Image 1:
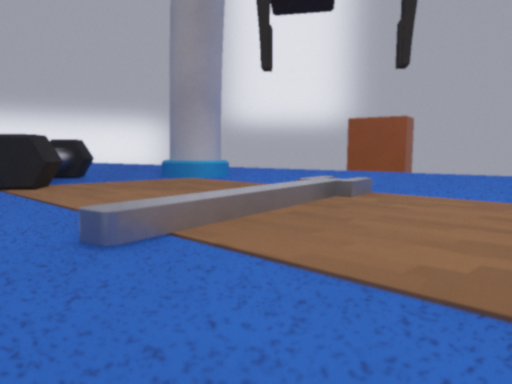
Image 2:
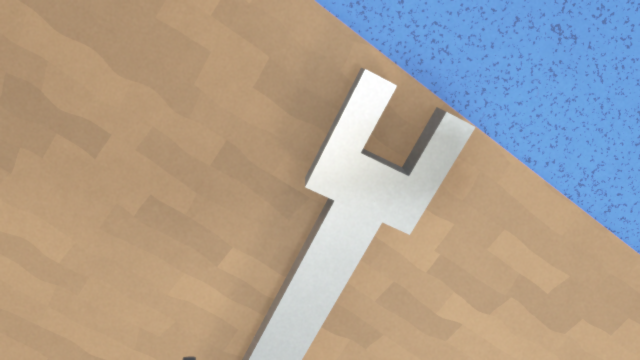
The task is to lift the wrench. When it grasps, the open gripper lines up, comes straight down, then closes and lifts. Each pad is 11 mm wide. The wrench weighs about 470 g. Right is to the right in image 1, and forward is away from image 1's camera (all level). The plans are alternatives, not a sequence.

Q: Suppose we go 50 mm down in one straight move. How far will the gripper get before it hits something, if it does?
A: All the way

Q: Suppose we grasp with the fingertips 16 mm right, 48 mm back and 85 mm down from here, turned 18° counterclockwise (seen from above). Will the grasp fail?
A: Yes.

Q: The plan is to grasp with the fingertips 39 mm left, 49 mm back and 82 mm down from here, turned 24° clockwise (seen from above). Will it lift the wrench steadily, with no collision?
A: Yes.

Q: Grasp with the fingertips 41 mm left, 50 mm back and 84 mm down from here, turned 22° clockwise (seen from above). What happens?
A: It's held firmly, and lifts cleanly.

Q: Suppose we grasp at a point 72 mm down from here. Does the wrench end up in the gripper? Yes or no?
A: No

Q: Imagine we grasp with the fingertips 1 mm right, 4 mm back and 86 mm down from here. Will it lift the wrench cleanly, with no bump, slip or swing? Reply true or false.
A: false

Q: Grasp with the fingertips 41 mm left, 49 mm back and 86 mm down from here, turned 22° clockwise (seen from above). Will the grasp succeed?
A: Yes

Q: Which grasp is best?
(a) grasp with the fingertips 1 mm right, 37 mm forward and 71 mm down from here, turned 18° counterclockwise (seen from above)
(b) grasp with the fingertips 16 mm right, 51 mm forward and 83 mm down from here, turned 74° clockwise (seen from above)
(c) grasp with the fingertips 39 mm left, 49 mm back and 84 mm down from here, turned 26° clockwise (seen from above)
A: (c)

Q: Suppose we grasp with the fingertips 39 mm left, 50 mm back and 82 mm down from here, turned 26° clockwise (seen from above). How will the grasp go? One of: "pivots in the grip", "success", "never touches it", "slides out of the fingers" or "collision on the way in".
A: success
